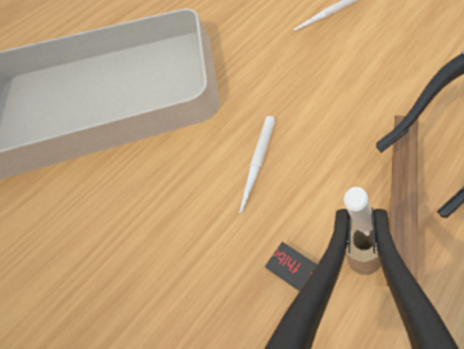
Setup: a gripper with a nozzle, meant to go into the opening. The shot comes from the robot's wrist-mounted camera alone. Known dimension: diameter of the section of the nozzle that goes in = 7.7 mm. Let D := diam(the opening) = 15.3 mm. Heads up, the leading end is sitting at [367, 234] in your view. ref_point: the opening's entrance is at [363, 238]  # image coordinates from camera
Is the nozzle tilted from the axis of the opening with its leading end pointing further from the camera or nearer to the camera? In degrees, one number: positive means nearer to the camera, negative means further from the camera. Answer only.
-7.8
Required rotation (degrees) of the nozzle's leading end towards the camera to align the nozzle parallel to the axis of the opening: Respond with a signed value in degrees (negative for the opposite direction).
7.8
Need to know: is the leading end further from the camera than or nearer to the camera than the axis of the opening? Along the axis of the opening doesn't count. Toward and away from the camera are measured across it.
Nearer
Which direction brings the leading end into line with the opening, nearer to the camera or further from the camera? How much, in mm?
Further, 3.3 mm
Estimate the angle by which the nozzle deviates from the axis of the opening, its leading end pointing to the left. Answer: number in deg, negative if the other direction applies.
-2.6
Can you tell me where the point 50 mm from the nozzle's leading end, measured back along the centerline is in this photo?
[362, 219]
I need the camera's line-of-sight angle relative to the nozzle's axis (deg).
8.6°
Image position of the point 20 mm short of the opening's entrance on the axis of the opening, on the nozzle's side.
[363, 229]
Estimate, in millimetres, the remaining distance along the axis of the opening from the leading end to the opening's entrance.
Hard to tell at this size: about 13 to 39 mm. A closer look would settle it.
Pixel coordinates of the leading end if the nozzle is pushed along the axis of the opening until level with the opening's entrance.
[368, 243]
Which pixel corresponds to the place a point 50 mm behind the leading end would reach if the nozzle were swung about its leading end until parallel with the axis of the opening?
[366, 205]
